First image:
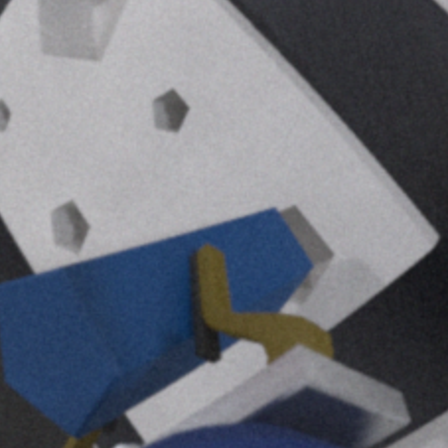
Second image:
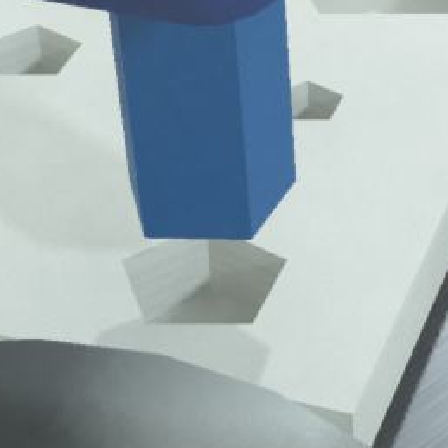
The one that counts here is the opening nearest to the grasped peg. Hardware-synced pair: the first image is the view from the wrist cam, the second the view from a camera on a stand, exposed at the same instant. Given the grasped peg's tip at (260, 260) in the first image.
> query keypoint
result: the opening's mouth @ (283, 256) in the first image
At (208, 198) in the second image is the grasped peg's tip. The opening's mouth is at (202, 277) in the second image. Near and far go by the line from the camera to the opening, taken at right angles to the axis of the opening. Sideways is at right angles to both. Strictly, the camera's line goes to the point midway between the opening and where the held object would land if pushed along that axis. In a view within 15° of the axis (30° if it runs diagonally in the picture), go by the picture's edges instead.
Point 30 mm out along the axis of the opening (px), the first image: (245, 275)
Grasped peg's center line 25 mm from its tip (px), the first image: (219, 280)
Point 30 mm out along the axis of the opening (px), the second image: (196, 156)
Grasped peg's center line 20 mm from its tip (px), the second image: (200, 112)
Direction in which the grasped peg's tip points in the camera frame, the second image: [0.05, 0.81, 0.58]
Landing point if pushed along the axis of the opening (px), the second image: (212, 273)
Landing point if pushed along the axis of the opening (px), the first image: (283, 249)
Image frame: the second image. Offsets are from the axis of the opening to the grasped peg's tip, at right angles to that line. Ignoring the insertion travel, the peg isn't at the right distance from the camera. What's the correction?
Bring it closer to the camera.
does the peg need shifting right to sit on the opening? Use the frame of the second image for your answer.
no
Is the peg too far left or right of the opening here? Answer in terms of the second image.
right
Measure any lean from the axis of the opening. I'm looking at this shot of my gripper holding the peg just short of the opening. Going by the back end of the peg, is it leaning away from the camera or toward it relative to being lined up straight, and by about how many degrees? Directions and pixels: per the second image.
Away from the camera, 1.6°
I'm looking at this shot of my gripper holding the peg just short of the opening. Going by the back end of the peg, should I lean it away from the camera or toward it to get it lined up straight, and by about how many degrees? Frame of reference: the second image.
Toward the camera, 1.6°
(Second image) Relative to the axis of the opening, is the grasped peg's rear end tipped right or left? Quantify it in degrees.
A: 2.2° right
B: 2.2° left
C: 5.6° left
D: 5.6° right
B
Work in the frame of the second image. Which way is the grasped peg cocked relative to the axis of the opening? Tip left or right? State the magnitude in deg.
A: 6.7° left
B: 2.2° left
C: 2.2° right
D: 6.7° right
C
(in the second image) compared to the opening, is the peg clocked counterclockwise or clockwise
clockwise
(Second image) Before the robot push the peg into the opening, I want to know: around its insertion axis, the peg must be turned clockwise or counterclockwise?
Counterclockwise
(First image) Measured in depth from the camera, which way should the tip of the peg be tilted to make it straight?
Away from the camera
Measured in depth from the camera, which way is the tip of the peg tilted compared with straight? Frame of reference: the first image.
Toward the camera
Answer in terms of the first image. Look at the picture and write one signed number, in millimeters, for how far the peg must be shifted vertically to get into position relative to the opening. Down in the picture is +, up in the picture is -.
+1.9 mm
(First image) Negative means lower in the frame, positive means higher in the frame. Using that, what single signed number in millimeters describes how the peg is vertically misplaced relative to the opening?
+1.9 mm
